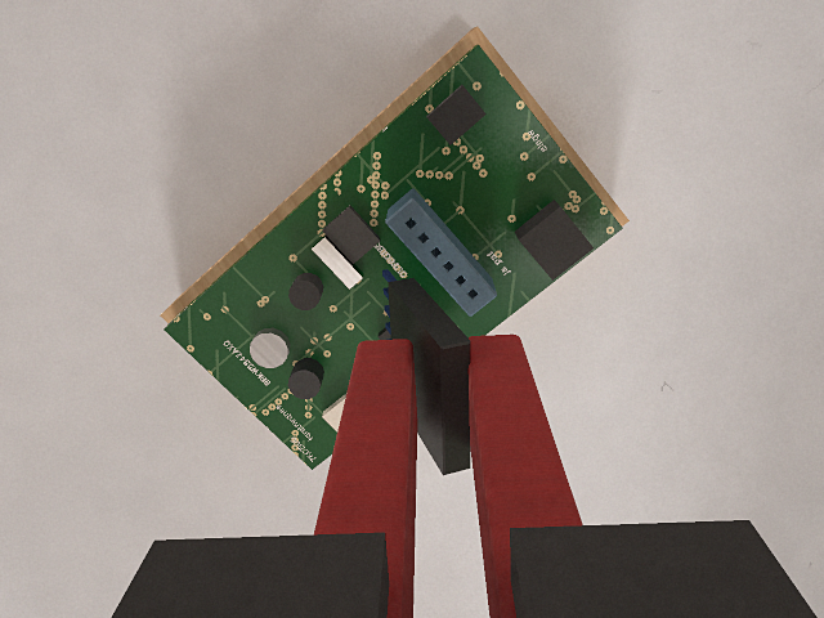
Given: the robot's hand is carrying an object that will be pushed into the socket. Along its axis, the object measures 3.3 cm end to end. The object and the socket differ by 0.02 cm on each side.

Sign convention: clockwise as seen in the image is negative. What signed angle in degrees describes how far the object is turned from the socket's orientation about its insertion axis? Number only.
-37.9
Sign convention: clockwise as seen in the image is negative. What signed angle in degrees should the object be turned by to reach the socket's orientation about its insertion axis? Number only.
37.9
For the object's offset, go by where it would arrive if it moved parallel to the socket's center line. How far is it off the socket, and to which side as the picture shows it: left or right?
9.7 mm to the left
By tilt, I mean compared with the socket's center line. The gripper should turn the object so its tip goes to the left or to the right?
So the tip goes to the right.
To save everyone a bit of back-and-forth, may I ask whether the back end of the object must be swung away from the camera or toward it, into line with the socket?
Toward
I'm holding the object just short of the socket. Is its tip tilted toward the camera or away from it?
Toward the camera.
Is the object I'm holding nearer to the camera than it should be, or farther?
It's farther than it should be.
